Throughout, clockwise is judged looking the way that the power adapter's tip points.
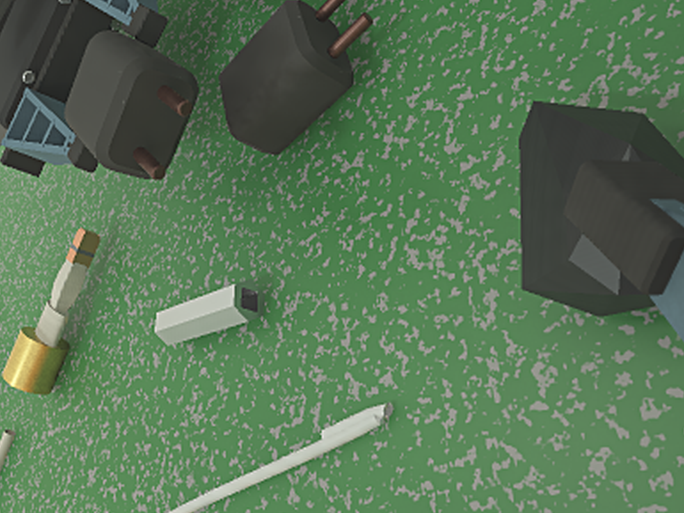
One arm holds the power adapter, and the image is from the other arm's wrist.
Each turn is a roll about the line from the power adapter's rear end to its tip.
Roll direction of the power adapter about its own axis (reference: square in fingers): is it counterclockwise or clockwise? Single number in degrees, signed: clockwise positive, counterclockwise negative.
5
